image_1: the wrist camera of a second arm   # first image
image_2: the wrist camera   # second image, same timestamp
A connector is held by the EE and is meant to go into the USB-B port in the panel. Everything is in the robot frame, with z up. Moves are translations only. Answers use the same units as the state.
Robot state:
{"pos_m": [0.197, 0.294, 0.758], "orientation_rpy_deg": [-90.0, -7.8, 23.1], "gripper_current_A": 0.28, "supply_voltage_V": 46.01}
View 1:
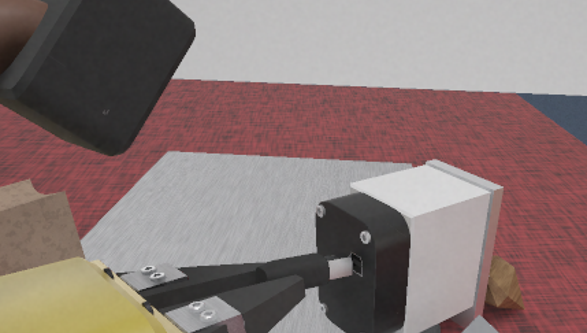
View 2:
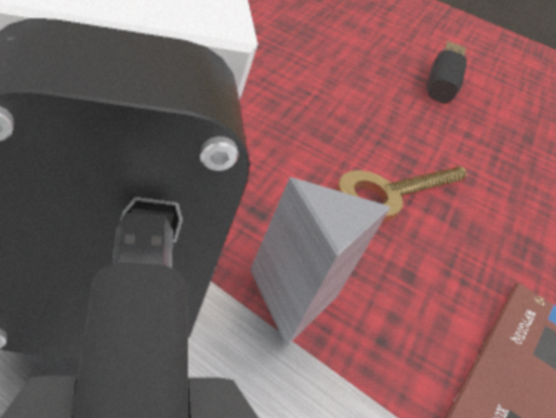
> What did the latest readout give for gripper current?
0.28 A

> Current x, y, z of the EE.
[0.197, 0.294, 0.758]

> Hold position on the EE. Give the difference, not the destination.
[0.000, 0.000, 0.000]
